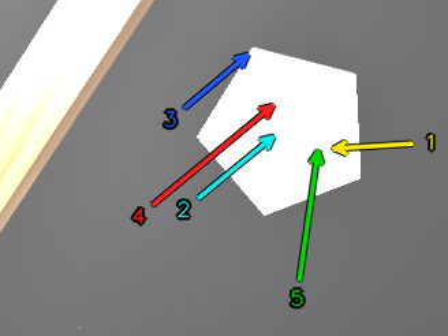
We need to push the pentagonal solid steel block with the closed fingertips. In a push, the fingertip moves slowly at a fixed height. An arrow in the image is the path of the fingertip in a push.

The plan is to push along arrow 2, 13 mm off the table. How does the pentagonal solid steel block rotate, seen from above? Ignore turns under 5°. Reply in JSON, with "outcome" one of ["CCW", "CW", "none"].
{"outcome": "none"}
